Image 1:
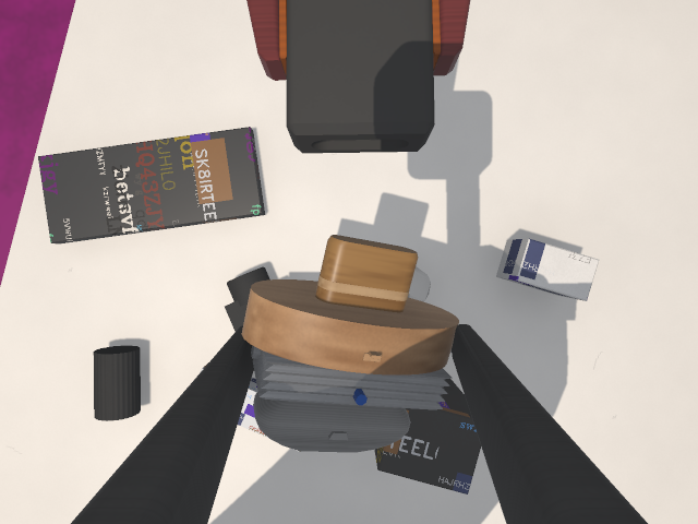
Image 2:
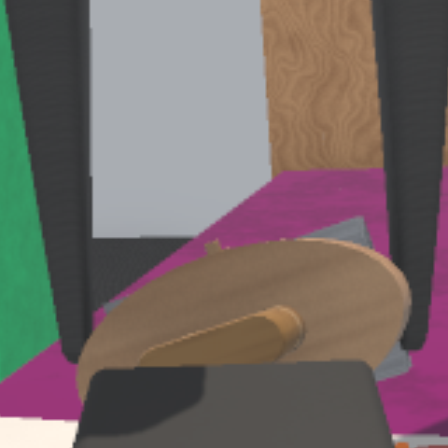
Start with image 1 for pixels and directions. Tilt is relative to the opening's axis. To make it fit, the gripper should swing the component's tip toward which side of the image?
Left

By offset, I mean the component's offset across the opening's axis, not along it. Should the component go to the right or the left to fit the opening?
It should go to the left.

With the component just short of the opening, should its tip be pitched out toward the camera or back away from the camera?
Back away from the camera

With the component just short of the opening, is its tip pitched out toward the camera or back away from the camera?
Out toward the camera
